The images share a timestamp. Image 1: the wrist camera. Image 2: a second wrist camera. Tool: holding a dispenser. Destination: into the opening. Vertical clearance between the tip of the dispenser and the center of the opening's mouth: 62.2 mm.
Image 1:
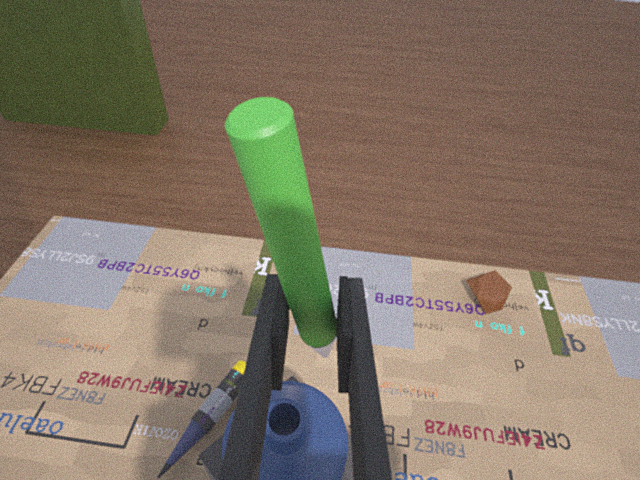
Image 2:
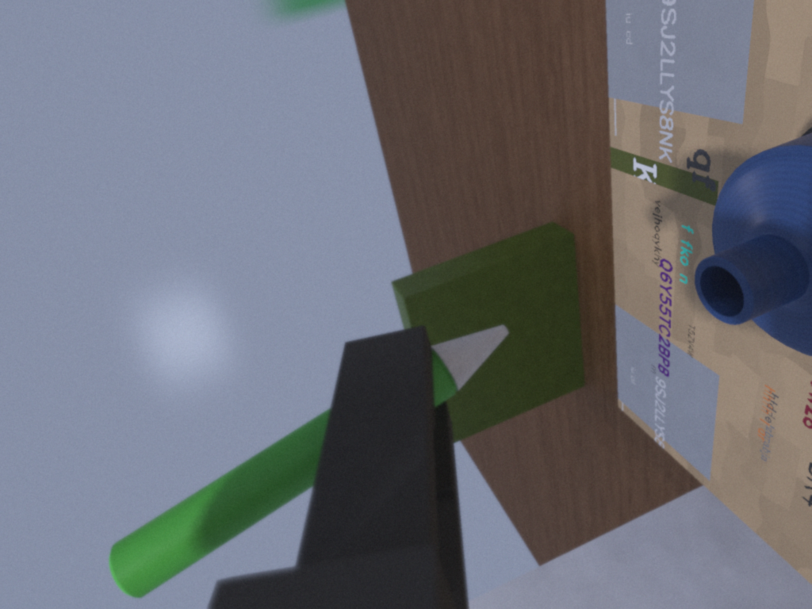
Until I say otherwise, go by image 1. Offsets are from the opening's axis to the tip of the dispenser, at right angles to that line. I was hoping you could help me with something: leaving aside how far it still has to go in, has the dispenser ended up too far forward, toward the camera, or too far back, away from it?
forward
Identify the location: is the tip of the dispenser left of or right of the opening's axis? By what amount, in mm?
Right, 15.6 mm
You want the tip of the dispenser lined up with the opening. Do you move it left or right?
Left
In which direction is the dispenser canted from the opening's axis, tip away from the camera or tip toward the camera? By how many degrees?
Away, 3 degrees
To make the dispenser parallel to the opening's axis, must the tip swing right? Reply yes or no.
No
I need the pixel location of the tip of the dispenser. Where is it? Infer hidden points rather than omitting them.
(325, 354)
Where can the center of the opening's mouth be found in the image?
(284, 418)
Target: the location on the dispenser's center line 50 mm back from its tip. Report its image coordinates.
(300, 266)
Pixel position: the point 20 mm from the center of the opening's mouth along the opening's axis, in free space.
(283, 399)
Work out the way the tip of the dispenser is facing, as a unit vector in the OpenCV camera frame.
[0.14, 0.65, 0.74]
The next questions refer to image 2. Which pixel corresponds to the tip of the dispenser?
(505, 329)
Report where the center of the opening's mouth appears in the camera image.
(721, 291)
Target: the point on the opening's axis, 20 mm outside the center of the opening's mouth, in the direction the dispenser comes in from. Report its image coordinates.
(657, 318)
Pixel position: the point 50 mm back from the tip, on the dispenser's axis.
(315, 450)
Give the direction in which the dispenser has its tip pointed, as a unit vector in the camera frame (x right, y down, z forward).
[0.84, -0.51, 0.16]
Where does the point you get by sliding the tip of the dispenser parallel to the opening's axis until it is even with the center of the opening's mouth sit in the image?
(727, 239)
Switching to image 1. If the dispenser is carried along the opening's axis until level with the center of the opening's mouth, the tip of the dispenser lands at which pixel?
(319, 425)
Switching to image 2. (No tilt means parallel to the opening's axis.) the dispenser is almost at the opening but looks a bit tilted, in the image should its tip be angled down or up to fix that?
its tip should be angled down.
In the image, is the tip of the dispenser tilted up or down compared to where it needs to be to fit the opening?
up
